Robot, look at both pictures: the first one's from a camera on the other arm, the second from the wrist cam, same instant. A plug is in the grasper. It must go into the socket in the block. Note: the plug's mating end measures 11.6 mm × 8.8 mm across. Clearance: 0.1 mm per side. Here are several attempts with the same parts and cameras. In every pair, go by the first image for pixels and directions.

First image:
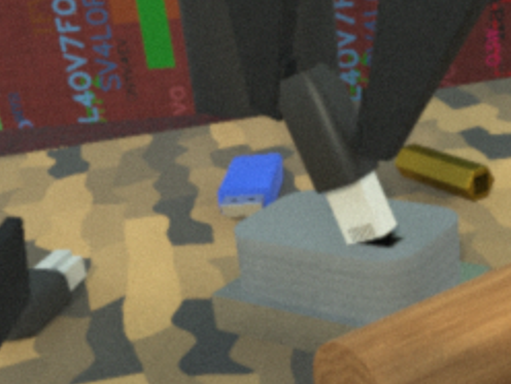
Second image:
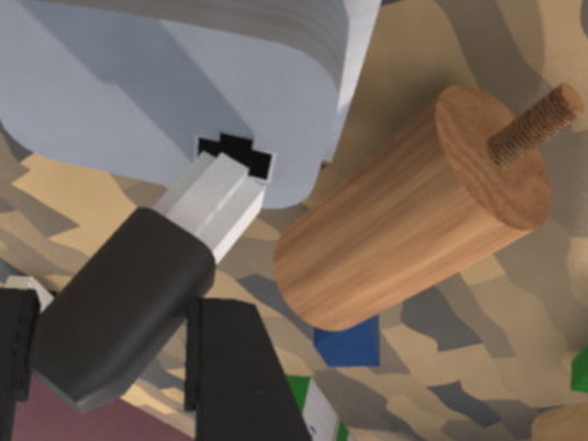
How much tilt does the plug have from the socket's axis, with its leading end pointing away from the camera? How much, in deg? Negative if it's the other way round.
-10

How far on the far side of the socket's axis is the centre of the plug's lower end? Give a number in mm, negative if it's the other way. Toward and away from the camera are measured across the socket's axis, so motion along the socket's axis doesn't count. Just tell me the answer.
-2.5

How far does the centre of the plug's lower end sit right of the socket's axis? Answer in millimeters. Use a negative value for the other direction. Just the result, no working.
-0.9

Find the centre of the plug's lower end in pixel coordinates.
(372, 235)

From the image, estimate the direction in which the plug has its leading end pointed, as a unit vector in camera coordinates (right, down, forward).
[0.40, 0.88, 0.26]

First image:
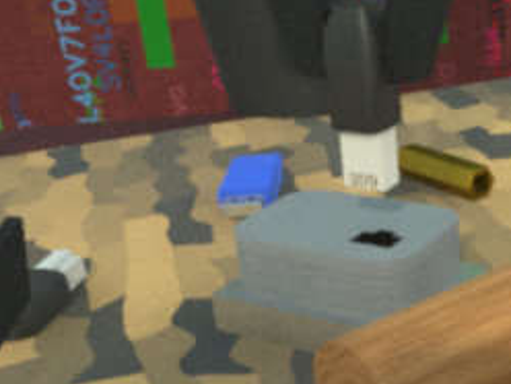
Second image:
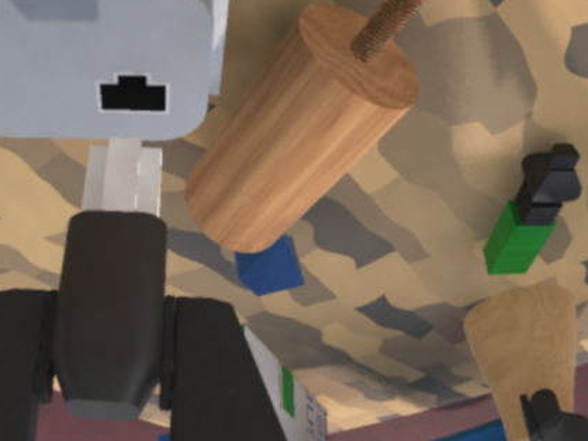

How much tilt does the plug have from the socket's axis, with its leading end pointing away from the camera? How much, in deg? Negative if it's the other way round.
0

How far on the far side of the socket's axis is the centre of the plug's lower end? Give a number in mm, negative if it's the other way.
0.0

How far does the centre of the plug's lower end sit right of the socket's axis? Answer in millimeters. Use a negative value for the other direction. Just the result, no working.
0.0

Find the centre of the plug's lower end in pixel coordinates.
(371, 184)

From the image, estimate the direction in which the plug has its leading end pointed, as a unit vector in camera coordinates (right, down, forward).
[0.10, 0.89, 0.45]

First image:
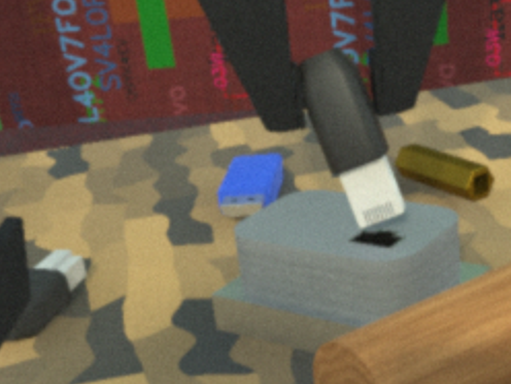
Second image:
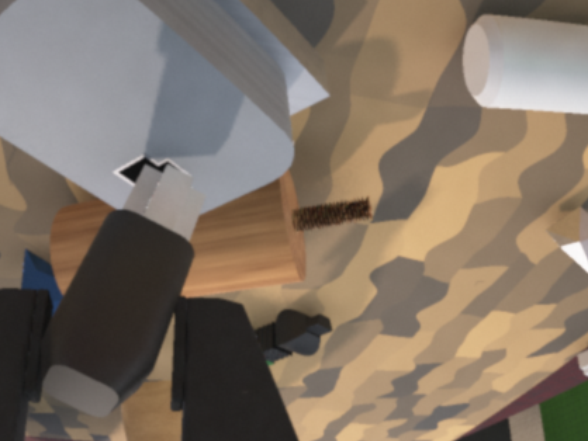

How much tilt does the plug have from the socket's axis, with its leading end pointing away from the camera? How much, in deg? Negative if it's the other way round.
-11

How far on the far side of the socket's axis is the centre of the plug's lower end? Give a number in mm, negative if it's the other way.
3.1

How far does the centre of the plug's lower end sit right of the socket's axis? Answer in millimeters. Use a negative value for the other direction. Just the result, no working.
2.1

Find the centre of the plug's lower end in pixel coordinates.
(383, 218)

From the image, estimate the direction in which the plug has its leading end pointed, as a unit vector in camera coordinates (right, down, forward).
[0.37, 0.90, 0.24]

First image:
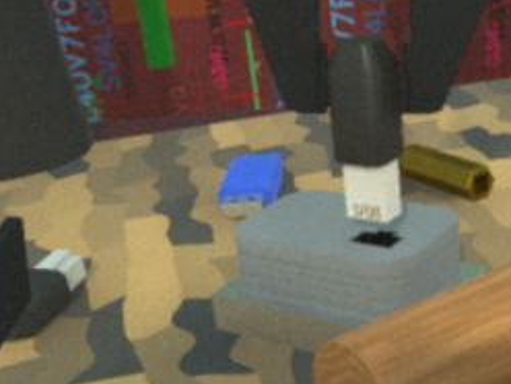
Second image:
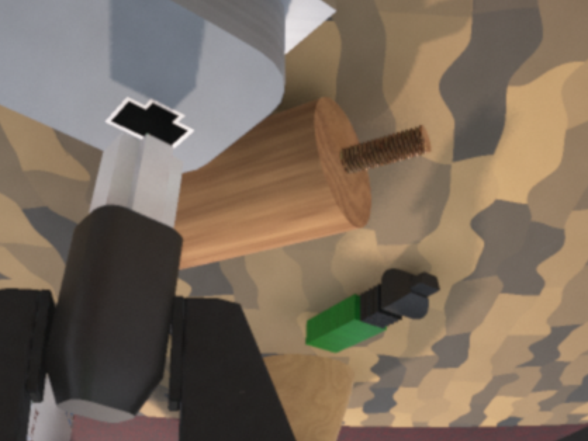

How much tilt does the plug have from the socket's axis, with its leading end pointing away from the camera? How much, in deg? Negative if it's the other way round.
0

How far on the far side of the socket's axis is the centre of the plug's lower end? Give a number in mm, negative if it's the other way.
0.0

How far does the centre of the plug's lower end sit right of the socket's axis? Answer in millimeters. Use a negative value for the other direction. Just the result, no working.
0.0

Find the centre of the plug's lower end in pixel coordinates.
(374, 215)

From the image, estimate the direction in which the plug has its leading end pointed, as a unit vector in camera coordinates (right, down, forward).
[0.10, 0.89, 0.45]

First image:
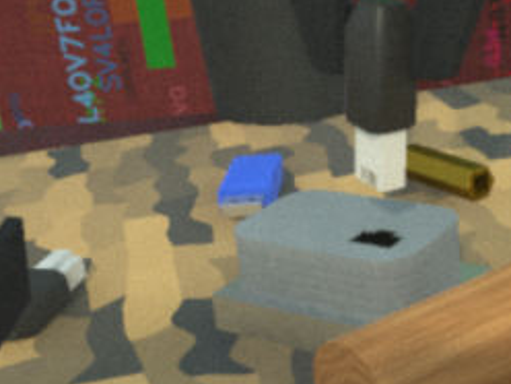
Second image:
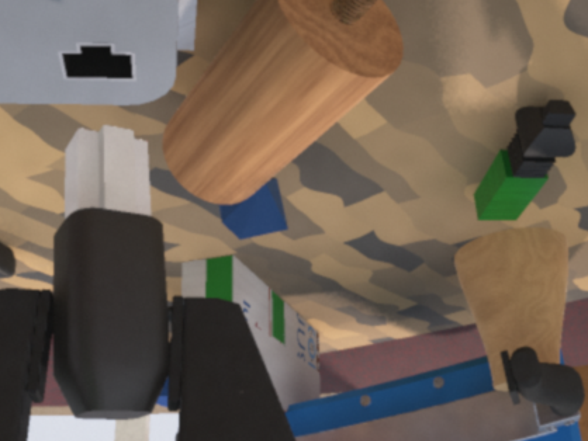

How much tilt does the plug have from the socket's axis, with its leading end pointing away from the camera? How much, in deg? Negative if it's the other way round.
3

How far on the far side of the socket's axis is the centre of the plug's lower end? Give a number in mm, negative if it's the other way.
-2.0

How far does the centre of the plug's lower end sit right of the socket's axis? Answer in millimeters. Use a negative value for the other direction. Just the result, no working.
2.0

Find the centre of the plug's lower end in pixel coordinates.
(380, 182)

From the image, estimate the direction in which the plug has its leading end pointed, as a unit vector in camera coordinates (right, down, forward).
[0.01, 0.86, 0.50]

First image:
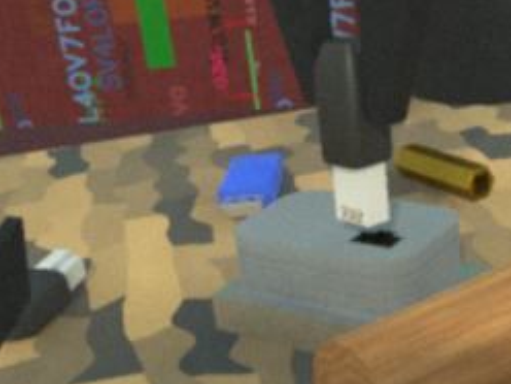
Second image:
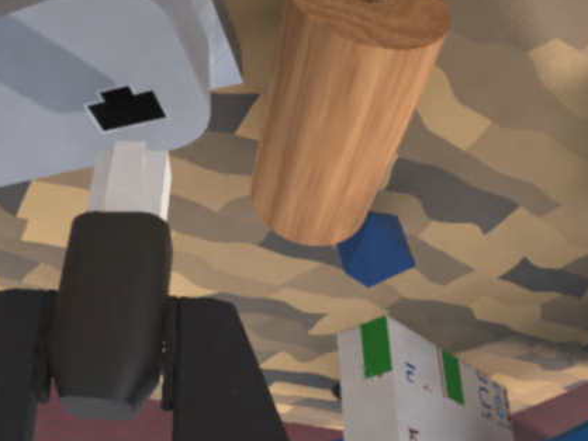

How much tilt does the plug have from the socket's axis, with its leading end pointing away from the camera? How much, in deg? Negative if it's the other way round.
-3

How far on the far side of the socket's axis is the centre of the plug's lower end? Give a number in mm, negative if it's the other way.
-4.2

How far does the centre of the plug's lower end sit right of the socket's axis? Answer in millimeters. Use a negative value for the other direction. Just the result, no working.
-2.9

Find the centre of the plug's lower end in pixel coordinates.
(362, 219)

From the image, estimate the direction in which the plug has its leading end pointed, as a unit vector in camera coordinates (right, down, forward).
[0.09, 0.91, 0.40]
